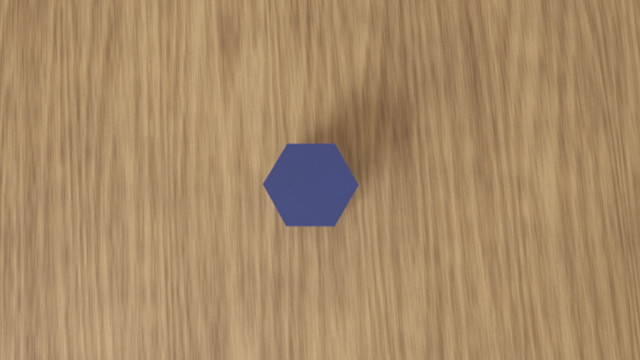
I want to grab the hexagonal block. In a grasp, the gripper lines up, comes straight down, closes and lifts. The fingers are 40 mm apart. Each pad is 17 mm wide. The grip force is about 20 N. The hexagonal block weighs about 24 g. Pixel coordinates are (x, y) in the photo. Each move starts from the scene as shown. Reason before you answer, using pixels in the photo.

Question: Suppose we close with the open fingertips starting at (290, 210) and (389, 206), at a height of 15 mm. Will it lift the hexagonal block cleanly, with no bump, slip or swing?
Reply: Way in: a finger hits the hexagonal block at (286, 186).
Answer: No

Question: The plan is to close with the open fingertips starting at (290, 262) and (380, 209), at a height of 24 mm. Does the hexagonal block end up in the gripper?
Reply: Way in: clear.
The fingers overlap it by 9 mm from their tips.
They only catch its edge, so the first finger pushes it aside.
Answer: No.

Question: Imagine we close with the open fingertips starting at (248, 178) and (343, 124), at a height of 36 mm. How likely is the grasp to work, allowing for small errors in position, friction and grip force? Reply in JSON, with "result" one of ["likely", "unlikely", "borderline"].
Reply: Way in: clear.
Between the pads: nothing. They close 3 mm short of it.
Answer: {"result": "unlikely"}

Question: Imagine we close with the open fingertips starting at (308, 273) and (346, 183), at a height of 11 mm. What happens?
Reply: Way in: a finger hits the hexagonal block at (329, 169).
Answer: A finger hits the hexagonal block on the way in.

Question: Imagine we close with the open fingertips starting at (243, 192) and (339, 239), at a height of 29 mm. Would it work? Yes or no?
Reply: Way in: clear.
The fingers overlap it by 5 mm from their tips.
Width at the pads: 30 mm
Once gripped, the pads press on it head-on.
Weight: about 24 g
Center of mass: (311, 188), 11 mm horizontally from the middle of where it's gripped
The pads can hold that.
Answer: Yes

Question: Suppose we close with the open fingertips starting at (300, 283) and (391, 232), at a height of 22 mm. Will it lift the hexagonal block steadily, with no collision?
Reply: Way in: clear.
Between the pads: nothing. They close 4 mm to the side of it.
Answer: No
